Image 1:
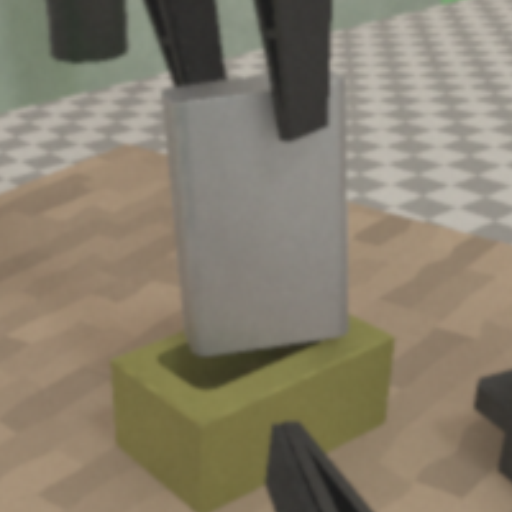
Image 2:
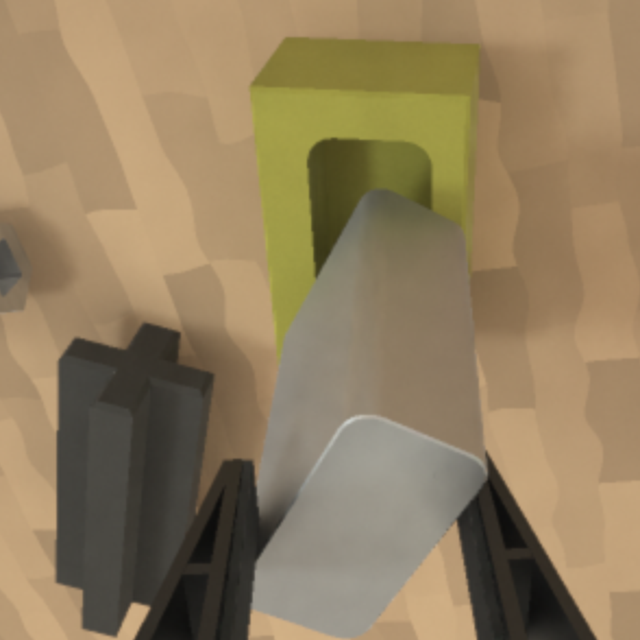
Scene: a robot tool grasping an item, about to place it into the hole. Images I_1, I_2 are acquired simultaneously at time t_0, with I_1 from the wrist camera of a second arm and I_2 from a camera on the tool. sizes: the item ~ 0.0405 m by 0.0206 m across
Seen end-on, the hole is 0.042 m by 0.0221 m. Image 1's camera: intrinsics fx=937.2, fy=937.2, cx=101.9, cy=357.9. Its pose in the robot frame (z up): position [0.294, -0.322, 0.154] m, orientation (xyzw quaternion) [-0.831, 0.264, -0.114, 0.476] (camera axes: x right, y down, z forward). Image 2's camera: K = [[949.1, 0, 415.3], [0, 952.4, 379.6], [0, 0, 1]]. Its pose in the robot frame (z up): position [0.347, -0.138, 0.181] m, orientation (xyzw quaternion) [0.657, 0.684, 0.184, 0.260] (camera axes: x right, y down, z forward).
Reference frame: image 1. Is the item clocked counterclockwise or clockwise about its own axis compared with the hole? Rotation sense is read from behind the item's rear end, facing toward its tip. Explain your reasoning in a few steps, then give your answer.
Across its tip, its midline runs from (187, 341) to (340, 319)
Matched to the hole, that would run from (203, 356) to (321, 307)
So it's rolled about 28° clockwise
Answer: Clockwise

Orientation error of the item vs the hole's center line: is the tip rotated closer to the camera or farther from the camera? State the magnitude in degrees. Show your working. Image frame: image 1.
If it were straight, the item would be seen about 60° from end-on
It's seen about 65° from end-on
Its rear end leans 65 - 60 = 5° farther from the camera, so its tip points closer to the camera
Answer: 5 degrees closer

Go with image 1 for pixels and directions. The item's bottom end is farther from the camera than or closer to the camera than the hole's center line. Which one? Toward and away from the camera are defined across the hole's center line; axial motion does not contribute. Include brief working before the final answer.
Image 1: tip at (264, 330), hole at (240, 347)
Image 2: tip at (371, 292), hole at (371, 248)
Let g be the gap along the axis, d the offset away from image 1's camera, and s the offset to the right in image 1
s ≈ 6.0 mm
In image 1 it looks 4.5 mm out along the axis: 0.86 g + 0.51 d - 0.01 s = 4.5
In image 2 it looks 2.4 mm across the axis (right is positive): 0.91 d - 0.42 s = 2.4
Solving: g = 2.1 mm, d = 5.4 mm
Answer: Farther

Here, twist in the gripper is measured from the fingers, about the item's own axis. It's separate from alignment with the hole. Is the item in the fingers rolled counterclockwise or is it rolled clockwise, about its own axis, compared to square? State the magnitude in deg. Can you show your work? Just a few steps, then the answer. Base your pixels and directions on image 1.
Across its tip, its midline runs from (187, 341) to (340, 319)
Square in the fingers, that would run from (202, 355) to (321, 307)
So it's rolled about 28° clockwise
Answer: 28 degrees clockwise

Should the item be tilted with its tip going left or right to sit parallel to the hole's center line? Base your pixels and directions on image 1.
Left
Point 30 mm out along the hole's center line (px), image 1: (242, 241)
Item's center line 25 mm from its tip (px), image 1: (259, 239)
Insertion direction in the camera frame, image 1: [0.06, 0.85, 0.52]
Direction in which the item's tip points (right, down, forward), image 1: [0.12, 0.90, 0.43]
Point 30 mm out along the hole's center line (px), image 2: (343, 339)
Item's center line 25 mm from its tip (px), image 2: (366, 371)
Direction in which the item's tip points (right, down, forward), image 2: [0.00, -0.60, 0.80]
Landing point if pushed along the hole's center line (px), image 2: (372, 286)
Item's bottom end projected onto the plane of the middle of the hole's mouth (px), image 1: (264, 337)

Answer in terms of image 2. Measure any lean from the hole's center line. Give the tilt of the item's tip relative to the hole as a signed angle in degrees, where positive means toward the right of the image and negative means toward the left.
-7°
